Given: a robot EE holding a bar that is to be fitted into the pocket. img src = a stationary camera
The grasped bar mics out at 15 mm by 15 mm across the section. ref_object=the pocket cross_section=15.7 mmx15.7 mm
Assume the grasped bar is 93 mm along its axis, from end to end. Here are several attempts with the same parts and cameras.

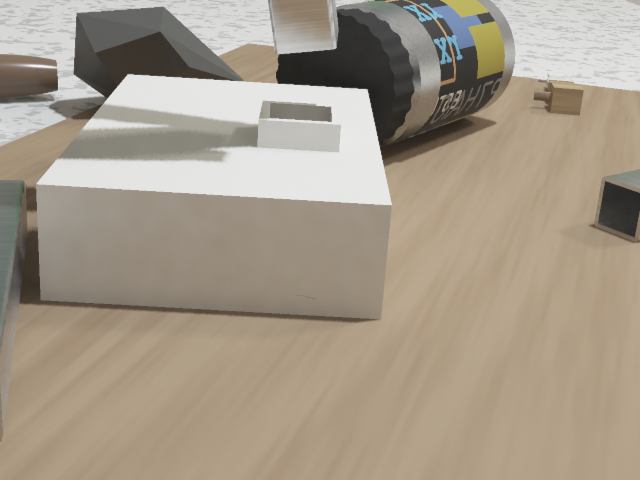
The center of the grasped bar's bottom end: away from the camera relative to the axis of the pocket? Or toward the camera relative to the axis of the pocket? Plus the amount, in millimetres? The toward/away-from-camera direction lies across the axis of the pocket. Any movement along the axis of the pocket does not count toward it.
4.4 mm away
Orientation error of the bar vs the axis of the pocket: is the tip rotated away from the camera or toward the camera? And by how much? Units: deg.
9.3 degrees away
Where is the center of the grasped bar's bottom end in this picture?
(307, 41)

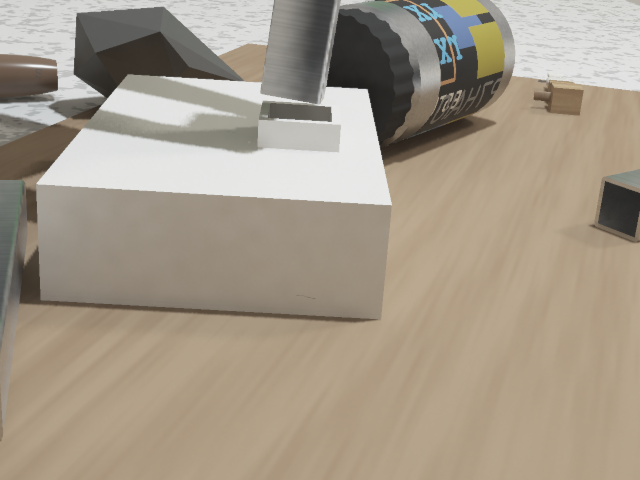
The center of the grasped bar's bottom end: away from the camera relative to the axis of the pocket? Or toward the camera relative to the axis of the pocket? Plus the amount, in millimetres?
1.4 mm away
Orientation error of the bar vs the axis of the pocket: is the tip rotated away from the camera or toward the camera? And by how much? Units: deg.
5.8 degrees toward
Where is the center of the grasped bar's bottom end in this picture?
(292, 95)

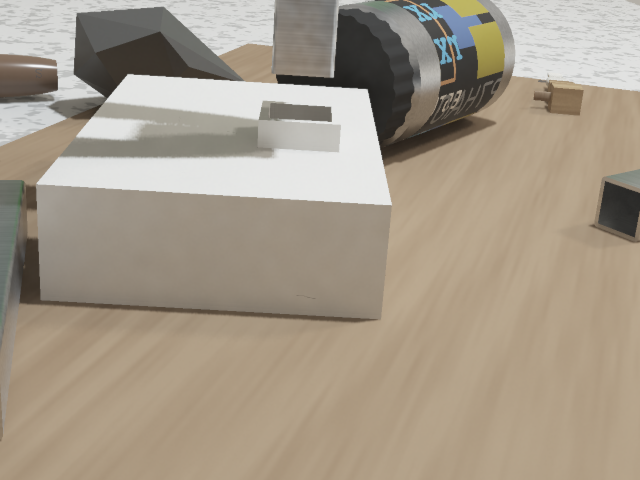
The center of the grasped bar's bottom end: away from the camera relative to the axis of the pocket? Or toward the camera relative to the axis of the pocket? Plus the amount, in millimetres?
0.0 mm
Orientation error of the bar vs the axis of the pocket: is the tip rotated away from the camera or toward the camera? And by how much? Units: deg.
0.0 degrees
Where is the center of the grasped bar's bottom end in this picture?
(302, 69)

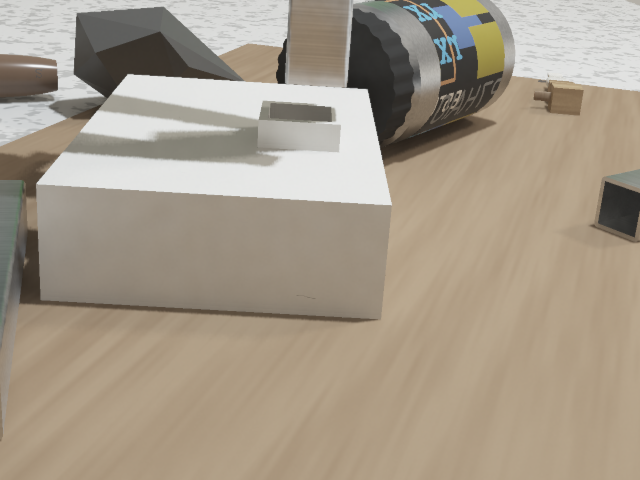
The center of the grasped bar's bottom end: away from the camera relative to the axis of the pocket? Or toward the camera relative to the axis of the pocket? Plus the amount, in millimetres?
0.2 mm toward
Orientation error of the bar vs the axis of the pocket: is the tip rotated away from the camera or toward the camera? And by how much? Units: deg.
4.0 degrees away
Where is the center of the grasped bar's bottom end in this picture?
(316, 77)
